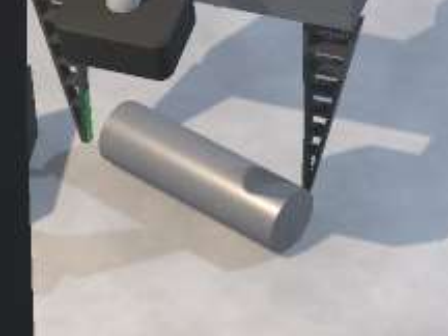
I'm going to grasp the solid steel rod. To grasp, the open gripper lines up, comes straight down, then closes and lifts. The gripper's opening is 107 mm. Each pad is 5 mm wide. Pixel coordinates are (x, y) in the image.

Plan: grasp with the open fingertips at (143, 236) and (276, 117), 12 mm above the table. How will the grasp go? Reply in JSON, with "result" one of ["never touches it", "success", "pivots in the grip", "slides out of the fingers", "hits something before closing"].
{"result": "success"}
